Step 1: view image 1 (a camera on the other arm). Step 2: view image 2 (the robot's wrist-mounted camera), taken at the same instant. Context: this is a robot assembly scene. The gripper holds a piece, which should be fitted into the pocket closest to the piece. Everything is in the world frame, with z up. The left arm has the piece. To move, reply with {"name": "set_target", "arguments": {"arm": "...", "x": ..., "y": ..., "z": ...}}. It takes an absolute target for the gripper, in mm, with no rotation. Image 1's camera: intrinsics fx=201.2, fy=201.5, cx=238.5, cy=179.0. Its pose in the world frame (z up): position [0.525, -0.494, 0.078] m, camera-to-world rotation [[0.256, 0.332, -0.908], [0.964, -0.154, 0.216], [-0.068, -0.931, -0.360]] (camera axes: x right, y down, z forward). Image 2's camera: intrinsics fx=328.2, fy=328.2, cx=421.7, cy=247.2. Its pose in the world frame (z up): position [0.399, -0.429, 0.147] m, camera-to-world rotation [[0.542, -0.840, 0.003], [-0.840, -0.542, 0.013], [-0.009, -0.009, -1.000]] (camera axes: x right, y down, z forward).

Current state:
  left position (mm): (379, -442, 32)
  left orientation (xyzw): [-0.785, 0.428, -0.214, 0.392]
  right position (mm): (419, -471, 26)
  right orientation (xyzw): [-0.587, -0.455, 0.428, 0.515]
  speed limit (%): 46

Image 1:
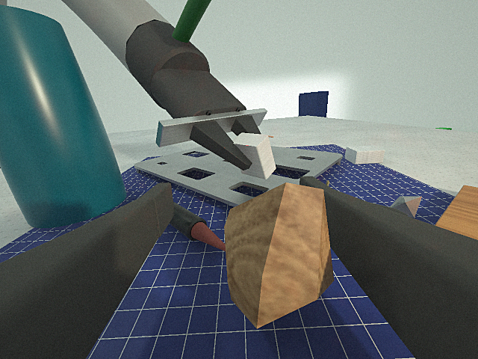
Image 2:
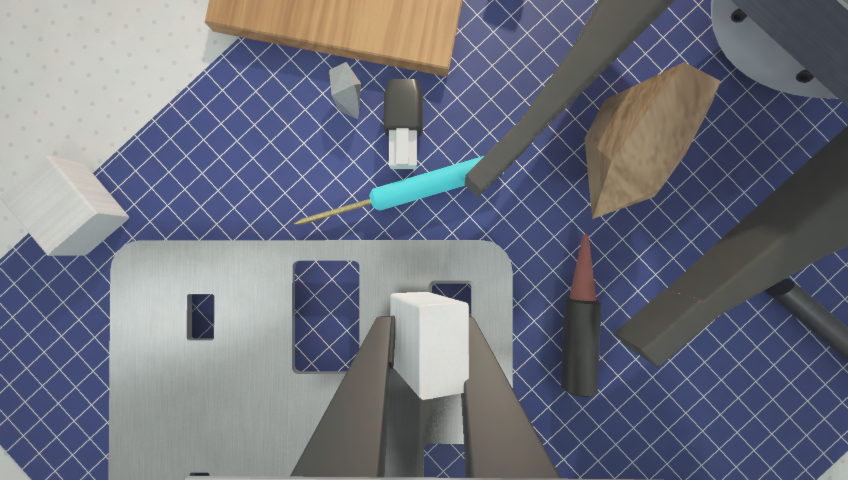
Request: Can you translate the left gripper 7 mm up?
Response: {"name": "set_target", "arguments": {"arm": "left", "x": 379, "y": -442, "z": 39}}

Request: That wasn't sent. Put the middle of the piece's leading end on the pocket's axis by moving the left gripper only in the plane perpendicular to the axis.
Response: {"name": "set_target", "arguments": {"arm": "left", "x": 390, "y": -455, "z": 32}}
